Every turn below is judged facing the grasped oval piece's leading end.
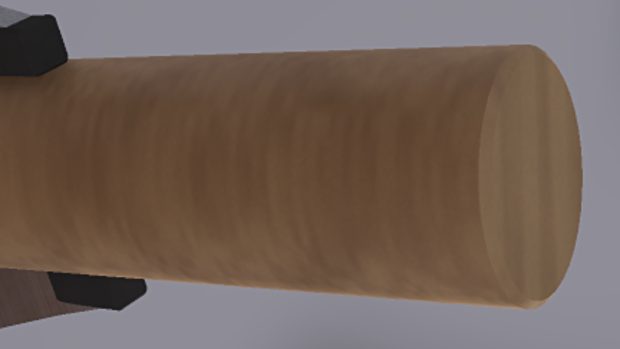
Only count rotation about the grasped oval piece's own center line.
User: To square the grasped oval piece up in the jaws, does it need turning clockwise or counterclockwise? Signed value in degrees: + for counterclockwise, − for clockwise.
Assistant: 20
